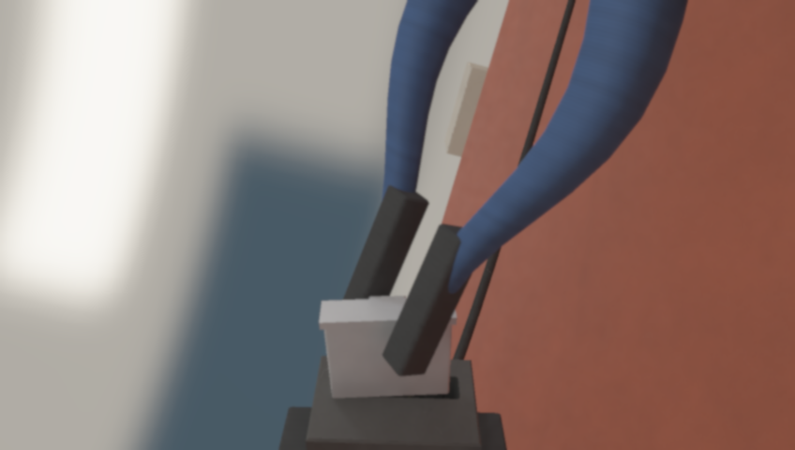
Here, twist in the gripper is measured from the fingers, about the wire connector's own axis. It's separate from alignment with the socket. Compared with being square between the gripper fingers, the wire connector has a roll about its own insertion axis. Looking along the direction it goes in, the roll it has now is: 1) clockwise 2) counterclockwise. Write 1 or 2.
1
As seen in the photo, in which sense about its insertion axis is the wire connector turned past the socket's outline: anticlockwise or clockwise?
anticlockwise
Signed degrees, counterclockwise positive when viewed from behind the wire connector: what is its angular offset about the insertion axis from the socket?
+3
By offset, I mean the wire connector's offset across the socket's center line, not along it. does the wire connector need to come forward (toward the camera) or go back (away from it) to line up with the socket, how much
back, 0.6 mm
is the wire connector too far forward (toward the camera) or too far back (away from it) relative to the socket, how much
too far forward, 0.6 mm
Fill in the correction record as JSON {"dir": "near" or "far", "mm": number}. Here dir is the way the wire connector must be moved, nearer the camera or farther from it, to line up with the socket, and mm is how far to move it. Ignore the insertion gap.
{"dir": "far", "mm": 0.6}
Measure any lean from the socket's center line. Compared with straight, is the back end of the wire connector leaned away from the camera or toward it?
Away from the camera
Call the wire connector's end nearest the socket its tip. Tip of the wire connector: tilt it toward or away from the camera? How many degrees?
Away, 2°
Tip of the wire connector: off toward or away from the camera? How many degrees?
Toward, 2°
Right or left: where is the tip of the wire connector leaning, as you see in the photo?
right
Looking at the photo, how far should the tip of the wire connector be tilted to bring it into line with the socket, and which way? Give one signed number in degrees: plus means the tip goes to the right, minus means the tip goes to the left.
-2°
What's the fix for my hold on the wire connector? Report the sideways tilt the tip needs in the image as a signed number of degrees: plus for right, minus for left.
-2°
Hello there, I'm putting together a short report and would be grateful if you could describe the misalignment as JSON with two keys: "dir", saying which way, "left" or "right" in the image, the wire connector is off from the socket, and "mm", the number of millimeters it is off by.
{"dir": "left", "mm": 2.8}
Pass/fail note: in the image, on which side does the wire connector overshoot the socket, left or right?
Left
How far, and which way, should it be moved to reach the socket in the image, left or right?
2.8 mm right
